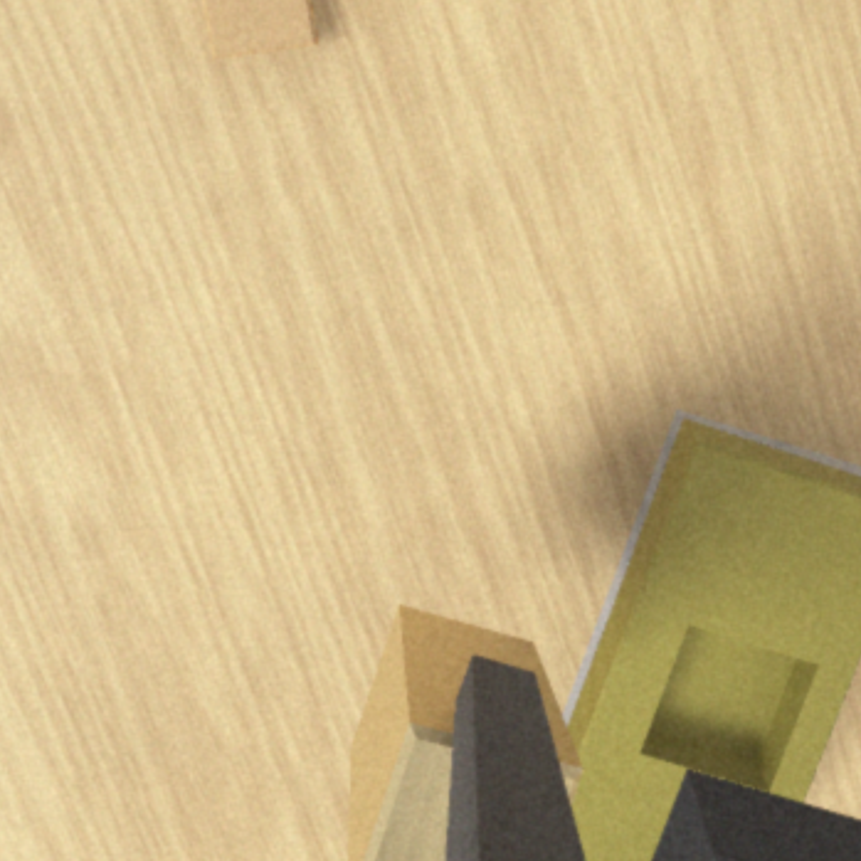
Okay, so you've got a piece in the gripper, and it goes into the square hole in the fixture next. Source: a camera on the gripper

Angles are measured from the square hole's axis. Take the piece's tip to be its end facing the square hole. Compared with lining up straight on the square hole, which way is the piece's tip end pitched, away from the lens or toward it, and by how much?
Away from the lens, 7°

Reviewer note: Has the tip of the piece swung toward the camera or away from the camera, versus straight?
The tip has swung 7° away from the camera.

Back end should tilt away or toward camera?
away

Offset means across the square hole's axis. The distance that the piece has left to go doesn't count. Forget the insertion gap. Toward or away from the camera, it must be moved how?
Away from the camera

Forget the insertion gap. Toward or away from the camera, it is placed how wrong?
Too much toward the camera

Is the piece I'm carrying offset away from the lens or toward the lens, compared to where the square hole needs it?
It's offset toward the lens.

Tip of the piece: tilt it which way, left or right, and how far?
7° to the right

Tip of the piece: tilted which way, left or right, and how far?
7° to the left

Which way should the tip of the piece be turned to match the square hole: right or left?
Right

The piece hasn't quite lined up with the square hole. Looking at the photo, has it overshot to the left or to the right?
It has overshot to the left.

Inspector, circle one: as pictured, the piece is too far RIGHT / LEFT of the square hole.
Left
